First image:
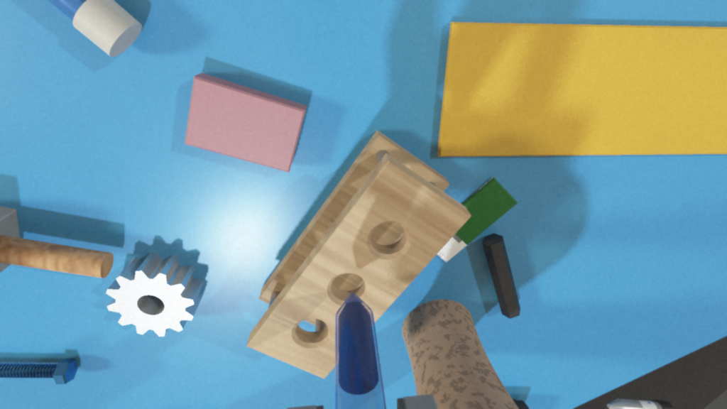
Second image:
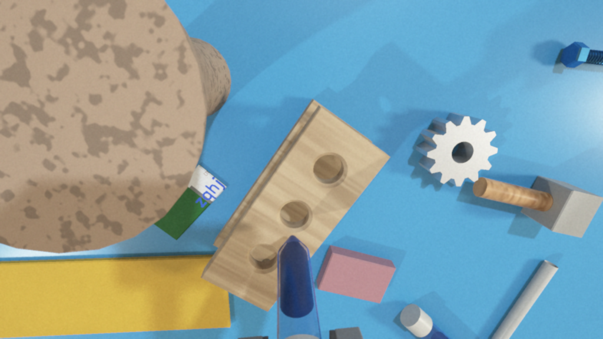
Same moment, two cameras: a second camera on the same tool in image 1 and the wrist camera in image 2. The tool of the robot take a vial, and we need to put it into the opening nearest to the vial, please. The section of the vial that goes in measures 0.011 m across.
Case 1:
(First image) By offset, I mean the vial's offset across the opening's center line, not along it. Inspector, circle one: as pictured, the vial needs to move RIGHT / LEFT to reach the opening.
Left
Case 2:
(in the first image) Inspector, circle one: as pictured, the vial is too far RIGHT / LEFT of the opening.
Right
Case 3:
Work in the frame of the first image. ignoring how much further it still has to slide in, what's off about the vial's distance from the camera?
it's too close
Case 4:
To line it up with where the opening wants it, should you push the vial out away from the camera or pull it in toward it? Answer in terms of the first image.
Push out
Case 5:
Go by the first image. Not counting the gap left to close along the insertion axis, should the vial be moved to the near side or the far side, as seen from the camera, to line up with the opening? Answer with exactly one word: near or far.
far
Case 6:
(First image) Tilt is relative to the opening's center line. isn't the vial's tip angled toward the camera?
no
